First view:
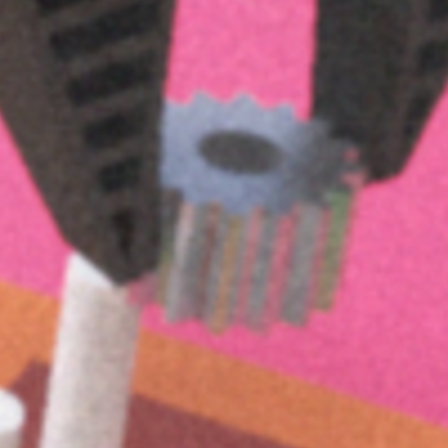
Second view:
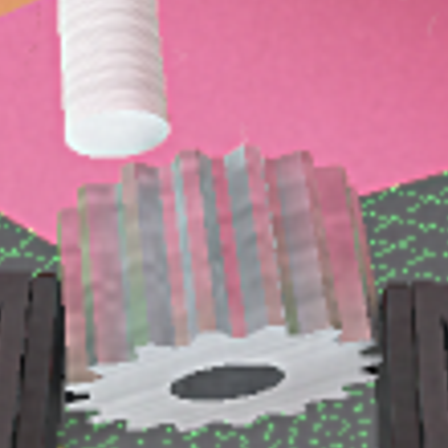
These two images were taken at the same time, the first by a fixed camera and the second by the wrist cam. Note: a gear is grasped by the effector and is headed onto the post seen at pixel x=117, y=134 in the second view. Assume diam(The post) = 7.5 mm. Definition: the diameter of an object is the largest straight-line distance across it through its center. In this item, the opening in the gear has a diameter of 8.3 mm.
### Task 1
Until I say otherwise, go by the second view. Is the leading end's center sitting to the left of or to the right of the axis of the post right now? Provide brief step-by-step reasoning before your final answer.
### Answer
Leading end at [207, 212], post at [117, 134]
Gap along the axis ≈ 2.9 mm
Pushed straight on, it lands at [202, 176]
Its miss has a component of 80.5 px to the right
Scale that way ≈ 13.4 px/mm
Offset = 80.5 / 13.4 = 6.0 mm
Answer: Right

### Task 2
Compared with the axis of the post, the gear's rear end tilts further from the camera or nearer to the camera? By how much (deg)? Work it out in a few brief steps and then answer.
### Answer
Leading end at [207, 212]
10 mm back along its center line: [222, 344]
If it were straight, that would be at [222, 344]
The difference has a component of 0.0 px nearer to the camera
At about 4.45 px/mm, that's 0.0 / 4.45 = 0.0 mm
Its rear end leans asin(0.0 / 10) = 0° that way
Answer: 0°

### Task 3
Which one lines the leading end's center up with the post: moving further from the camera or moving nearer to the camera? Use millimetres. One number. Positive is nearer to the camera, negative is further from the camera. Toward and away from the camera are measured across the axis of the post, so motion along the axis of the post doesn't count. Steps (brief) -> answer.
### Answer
The second view: leading end at [207, 212], post at [117, 134]
The first view: leading end at [220, 271], post at [109, 266]
Let g be the gap along the axis, d the offset away from the second view's camera, and s the offset to the right in the second view
s ≈ 6.0 mm
In the second view it looks 6.4 mm out along the axis: 0.9 g + 0.44 d - 0.01 s = 6.4
In the first view it looks 1.1 mm out along the axis: 0.86 g - 0.39 d + 0.33 s = 1.1
Solving: g = 2.9 mm, d = 8.7 mm
Answer: 8.7

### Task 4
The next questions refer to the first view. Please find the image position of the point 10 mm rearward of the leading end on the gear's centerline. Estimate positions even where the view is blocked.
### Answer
[236, 178]

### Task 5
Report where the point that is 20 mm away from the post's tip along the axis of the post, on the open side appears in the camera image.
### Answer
[138, 79]

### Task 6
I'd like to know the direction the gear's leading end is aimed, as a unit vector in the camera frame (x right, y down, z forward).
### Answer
[-0.10, 0.81, 0.58]

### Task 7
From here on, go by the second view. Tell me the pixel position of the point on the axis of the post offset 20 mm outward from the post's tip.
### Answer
[140, 423]

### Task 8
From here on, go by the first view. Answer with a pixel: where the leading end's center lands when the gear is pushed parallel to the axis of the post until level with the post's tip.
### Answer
[215, 297]
